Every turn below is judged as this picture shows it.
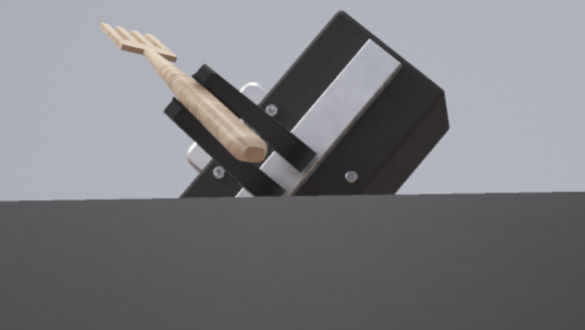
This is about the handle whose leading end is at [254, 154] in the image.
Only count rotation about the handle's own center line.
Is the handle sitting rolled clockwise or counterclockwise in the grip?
counterclockwise
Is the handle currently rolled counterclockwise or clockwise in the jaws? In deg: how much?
counterclockwise, 28°
